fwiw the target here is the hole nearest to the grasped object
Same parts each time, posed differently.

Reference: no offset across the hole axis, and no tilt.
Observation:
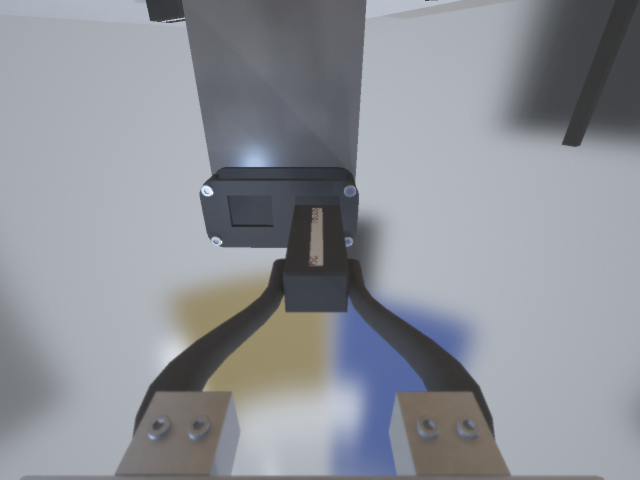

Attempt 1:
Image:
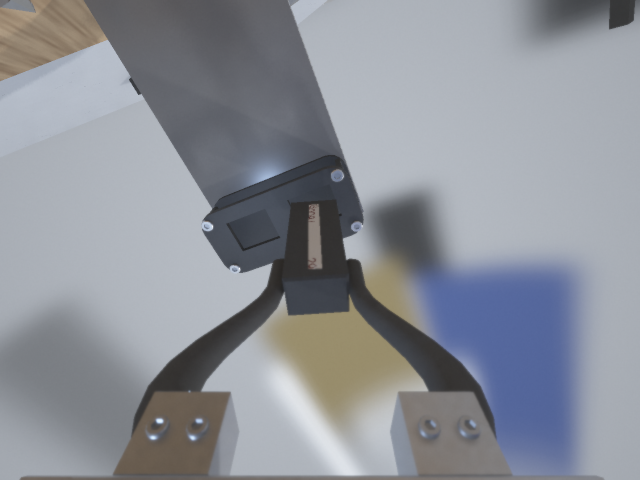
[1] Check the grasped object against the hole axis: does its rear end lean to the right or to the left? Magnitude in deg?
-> right, 2°
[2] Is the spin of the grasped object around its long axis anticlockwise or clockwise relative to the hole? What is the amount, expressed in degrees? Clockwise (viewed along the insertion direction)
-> clockwise, 18°
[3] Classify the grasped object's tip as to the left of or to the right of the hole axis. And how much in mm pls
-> right, 0.1 mm
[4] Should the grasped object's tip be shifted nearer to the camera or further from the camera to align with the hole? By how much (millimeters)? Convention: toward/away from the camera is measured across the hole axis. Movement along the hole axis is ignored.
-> nearer, 1.9 mm
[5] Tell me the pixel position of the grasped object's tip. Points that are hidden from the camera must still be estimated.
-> (314, 215)
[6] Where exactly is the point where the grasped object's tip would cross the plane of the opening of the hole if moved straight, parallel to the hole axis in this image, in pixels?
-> (315, 211)
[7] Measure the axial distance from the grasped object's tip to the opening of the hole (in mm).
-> 6.3 mm

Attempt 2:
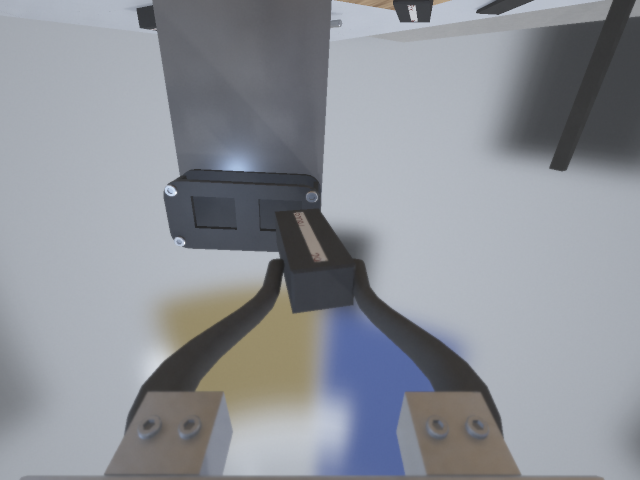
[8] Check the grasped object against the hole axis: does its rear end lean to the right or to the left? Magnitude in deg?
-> right, 12°
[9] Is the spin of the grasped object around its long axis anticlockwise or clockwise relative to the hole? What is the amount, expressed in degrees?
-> anticlockwise, 3°
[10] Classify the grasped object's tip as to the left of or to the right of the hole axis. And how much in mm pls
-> right, 10.2 mm
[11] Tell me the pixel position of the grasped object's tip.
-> (297, 225)
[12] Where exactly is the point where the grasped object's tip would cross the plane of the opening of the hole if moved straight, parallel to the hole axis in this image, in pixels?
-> (298, 216)
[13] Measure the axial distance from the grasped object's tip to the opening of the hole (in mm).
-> 13.1 mm

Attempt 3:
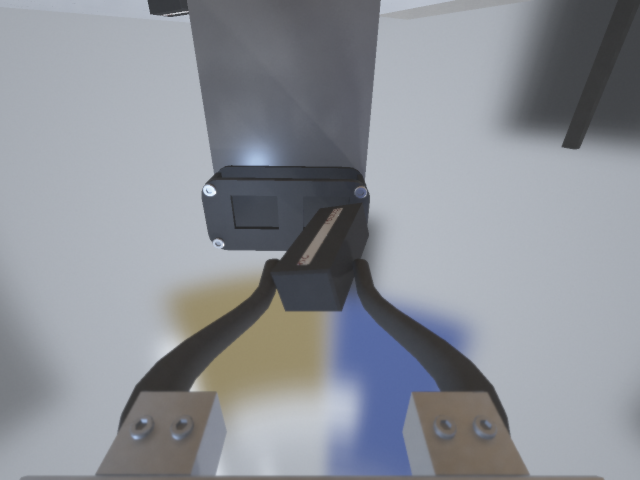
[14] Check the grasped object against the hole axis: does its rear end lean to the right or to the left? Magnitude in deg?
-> left, 17°
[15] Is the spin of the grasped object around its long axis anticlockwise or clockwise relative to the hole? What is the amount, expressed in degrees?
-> anticlockwise, 16°
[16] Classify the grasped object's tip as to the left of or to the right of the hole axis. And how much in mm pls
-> right, 9.7 mm
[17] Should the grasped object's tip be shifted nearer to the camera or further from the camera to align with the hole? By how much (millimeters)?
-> nearer, 3.5 mm
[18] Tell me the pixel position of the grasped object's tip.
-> (344, 220)
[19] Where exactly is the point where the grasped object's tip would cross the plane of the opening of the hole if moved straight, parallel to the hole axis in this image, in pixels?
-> (344, 217)
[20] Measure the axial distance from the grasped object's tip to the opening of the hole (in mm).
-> 3.8 mm

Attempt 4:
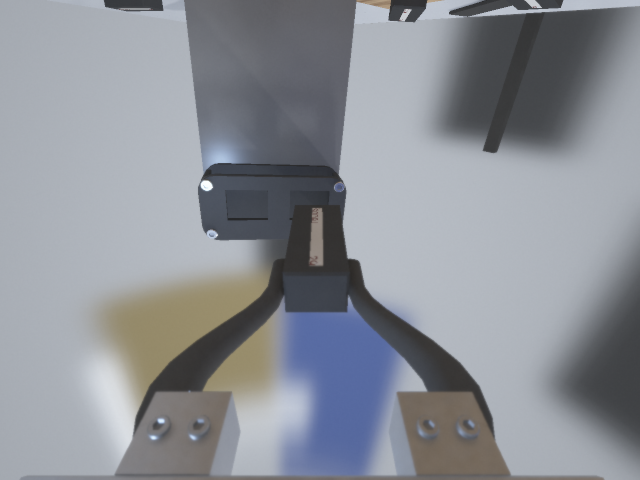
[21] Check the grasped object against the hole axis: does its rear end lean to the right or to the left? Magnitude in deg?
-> left, 9°
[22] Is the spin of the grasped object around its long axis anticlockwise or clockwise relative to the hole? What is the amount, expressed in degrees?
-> anticlockwise, 4°
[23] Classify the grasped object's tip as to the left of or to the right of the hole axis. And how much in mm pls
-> right, 1.5 mm
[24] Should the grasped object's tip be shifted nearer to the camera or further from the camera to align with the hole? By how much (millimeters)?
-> further, 3.9 mm
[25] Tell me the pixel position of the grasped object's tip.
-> (317, 220)
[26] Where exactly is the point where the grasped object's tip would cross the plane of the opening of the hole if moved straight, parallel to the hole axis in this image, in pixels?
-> (309, 199)
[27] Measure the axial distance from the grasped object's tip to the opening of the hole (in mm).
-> 29.9 mm

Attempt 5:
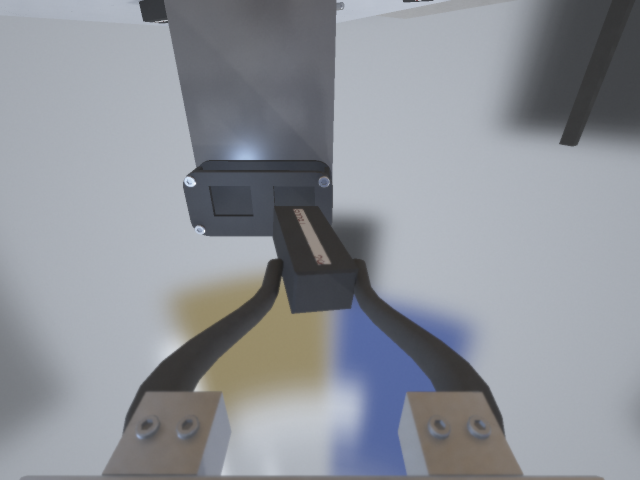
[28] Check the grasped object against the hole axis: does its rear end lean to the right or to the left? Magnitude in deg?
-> right, 14°
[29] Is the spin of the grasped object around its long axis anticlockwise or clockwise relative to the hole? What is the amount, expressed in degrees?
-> clockwise, 6°
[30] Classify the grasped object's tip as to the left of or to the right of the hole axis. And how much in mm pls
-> right, 2.2 mm
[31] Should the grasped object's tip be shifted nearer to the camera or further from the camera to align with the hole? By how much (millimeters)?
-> nearer, 0.8 mm
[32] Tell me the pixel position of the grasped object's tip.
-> (294, 221)
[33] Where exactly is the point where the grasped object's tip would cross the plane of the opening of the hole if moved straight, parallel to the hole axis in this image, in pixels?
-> (297, 203)
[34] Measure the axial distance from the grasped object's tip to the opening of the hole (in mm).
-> 24.8 mm
